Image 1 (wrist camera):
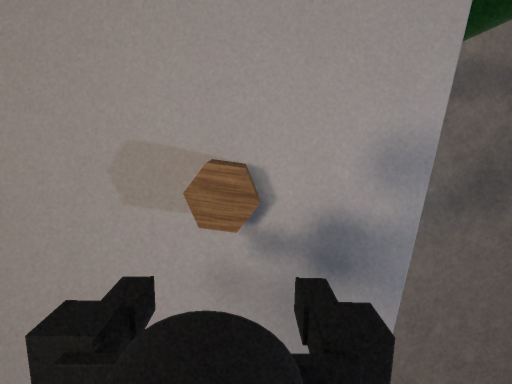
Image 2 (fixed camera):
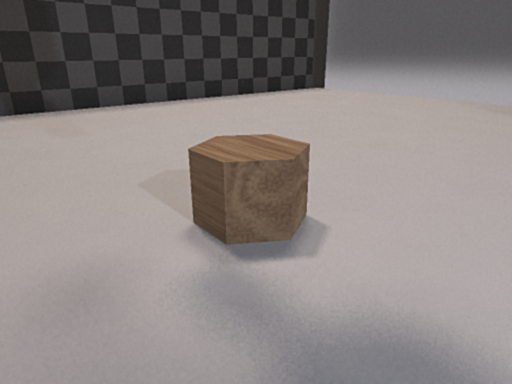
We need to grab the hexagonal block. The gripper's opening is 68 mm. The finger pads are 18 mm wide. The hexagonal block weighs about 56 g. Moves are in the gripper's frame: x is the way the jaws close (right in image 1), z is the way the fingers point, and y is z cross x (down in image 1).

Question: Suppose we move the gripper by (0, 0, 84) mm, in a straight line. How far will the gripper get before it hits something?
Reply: All the way

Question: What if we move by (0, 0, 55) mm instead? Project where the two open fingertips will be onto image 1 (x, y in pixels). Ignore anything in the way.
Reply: (180, 251) and (283, 252)

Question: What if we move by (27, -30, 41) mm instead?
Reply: (219, 212) and (331, 214)

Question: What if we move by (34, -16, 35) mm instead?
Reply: (229, 238) and (343, 240)

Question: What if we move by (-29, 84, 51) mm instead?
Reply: (140, 366) and (238, 367)

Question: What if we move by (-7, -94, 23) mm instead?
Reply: (146, 98) and (281, 100)

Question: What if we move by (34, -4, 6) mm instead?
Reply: (227, 279) and (360, 280)

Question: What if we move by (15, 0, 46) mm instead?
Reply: (201, 256) and (307, 257)
